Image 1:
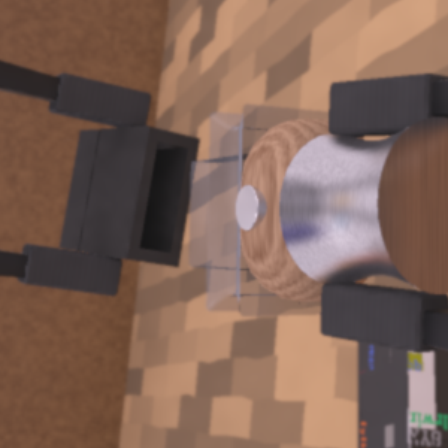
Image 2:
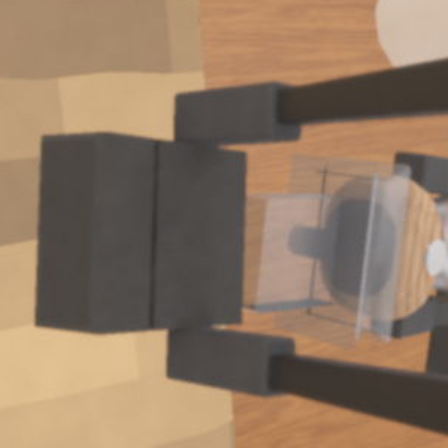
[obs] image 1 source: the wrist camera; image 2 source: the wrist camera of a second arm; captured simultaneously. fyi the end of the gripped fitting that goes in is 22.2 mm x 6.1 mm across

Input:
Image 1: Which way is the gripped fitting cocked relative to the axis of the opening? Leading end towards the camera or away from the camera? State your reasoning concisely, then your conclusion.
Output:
Leading end at (202, 214)
50 mm back along its center line: (332, 209)
If it were straight, that would be at (351, 226)
The difference has a component of 19.6 px towards the camera
At about 4.56 px/mm, that's 19.6 / 4.56 = 4.3 mm
Its back end leans asin(4.3 / 50) = 5° that way, so its leading end points away from the camera
Final answer: away
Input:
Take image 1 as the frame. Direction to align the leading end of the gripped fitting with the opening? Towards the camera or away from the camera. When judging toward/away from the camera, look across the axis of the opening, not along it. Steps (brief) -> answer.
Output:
Image 1: leading end at (202, 214), opening at (164, 197)
Image 2: leading end at (249, 253), opening at (213, 236)
Let g be the gap along the axis, d the offset away from image 1's camera, and s the offset downward in image 1
s ≈ 3.1 mm
In image 1 it looks 8.2 mm out along the axis: 0.48 g + 0.88 d - 0.01 s = 8.2
In image 2 it looks 6.7 mm out along the axis: 0.59 g - 0.8 d - 0.09 s = 6.7
Solving: g = 14.1 mm, d = 1.7 mm
Final answer: towards
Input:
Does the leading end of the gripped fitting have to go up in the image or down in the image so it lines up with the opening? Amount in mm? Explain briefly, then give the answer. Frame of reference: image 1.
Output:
Leading end at (202, 214), opening at (164, 197)
Gap along the axis ≈ 14.1 mm
Pushed straight in, it lands at (169, 211)
Its miss has a component of 14.0 px down in the image
Scale that way ≈ 4.45 px/mm
Offset = 14.0 / 4.45 = 3.1 mm
Final answer: up, 3.1 mm
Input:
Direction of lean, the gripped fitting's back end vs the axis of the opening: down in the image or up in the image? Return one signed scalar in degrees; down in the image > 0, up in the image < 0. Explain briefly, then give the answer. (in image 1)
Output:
Leading end at (202, 214)
50 mm back along its center line: (332, 209)
If it were straight, that would be at (351, 226)
The difference has a component of 16.0 px up in the image
At about 5.85 px/mm, that's 16.0 / 5.85 = 2.7 mm
Its back end leans asin(2.7 / 50) = 3° that way, so its leading end points down in the image
Final answer: -3
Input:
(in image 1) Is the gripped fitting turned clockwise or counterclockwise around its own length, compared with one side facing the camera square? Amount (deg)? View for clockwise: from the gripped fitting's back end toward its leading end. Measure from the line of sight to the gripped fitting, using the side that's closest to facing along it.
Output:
clockwise, 4°
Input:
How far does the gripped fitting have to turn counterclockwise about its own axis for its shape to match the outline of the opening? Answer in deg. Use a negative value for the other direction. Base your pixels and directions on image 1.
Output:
-8
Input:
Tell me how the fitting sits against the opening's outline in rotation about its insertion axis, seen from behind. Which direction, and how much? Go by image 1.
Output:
Counterclockwise, 8 degrees
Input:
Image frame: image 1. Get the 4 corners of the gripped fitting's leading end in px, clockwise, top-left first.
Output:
(190, 164), (215, 166), (213, 264), (188, 264)
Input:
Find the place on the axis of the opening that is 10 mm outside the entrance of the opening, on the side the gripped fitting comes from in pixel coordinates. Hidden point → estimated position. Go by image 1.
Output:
(186, 198)
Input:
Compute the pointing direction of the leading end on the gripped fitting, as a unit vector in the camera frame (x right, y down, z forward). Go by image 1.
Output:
[-0.50, 0.05, 0.87]
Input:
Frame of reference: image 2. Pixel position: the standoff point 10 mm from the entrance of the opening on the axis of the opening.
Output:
(246, 237)
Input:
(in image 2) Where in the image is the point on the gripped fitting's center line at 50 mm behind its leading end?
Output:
(392, 245)
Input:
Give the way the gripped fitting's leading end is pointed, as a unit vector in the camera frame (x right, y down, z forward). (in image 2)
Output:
[-0.74, -0.01, -0.67]
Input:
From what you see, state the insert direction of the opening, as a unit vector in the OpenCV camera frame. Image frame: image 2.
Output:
[-0.68, -0.05, -0.73]
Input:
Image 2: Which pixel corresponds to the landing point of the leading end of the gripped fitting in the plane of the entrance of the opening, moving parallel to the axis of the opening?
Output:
(204, 252)
